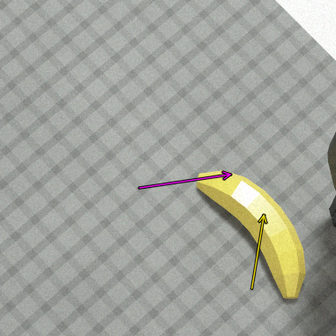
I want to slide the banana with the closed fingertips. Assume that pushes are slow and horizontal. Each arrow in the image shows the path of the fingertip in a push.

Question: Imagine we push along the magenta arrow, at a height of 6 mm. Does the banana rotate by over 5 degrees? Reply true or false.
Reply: true
